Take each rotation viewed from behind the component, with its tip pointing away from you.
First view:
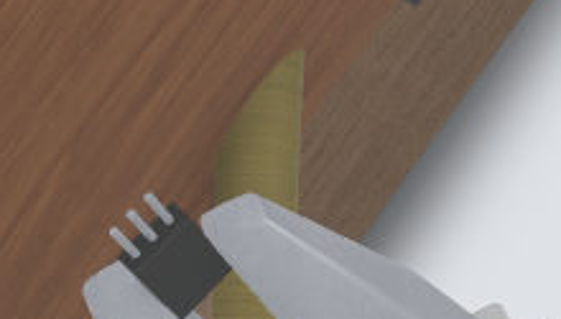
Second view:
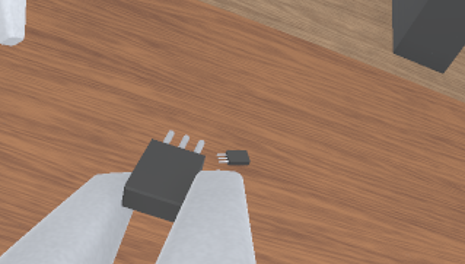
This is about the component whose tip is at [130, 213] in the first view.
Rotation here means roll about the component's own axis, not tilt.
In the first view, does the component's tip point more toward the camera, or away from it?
Toward

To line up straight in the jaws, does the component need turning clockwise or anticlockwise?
Anticlockwise
